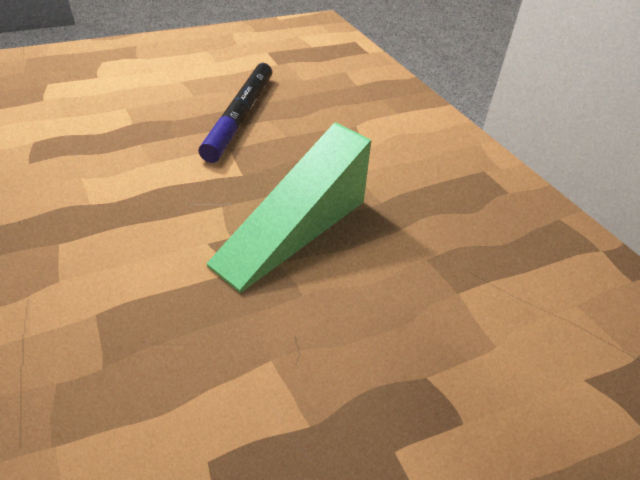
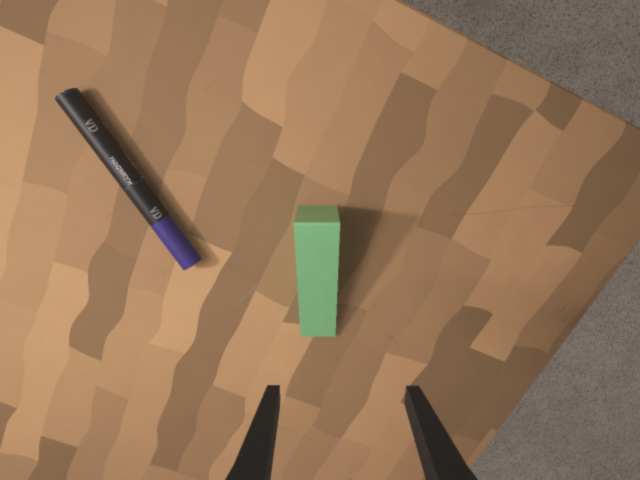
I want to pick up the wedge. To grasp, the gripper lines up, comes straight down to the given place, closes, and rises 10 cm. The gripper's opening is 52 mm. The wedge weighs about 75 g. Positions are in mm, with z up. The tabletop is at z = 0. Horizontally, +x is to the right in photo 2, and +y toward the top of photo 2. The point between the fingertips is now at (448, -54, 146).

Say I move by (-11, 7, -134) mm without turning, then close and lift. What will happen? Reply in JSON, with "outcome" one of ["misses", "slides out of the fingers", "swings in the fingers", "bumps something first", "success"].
{"outcome": "success"}

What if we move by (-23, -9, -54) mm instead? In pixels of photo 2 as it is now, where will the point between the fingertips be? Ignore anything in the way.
(295, 340)

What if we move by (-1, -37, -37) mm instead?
(336, 402)
